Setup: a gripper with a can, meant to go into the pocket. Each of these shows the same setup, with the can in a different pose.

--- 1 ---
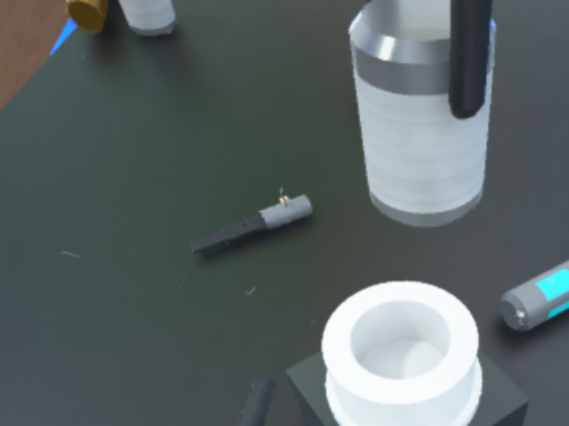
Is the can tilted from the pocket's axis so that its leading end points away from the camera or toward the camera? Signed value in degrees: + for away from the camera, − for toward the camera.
0

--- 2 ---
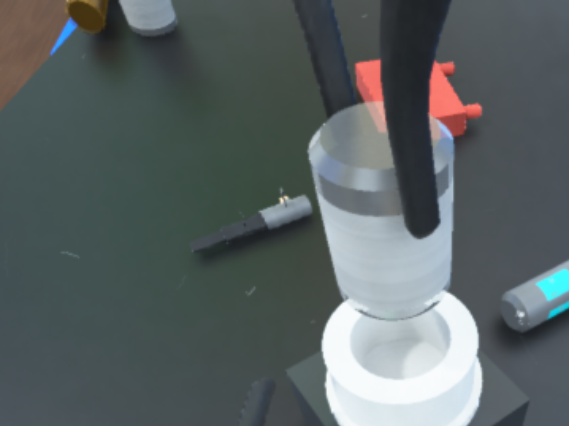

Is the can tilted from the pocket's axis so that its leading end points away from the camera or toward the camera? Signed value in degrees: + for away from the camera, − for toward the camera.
0

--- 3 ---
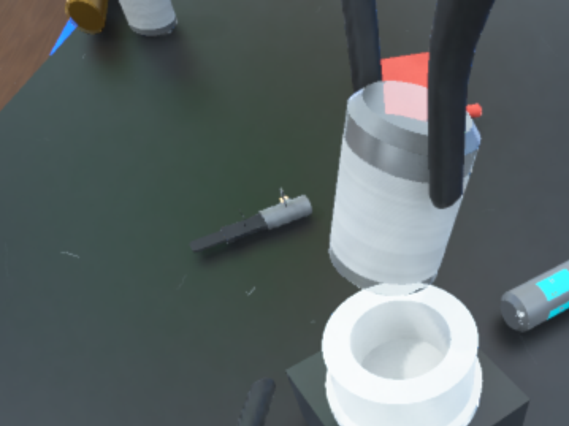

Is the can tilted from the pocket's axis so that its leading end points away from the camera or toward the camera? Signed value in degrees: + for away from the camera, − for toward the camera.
-5

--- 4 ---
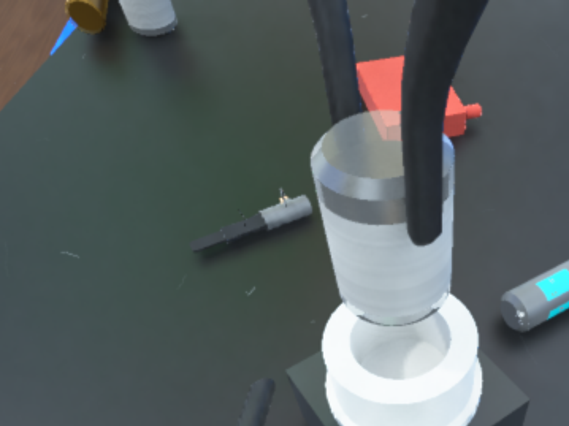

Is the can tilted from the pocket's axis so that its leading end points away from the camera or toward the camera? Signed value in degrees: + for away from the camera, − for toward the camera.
0
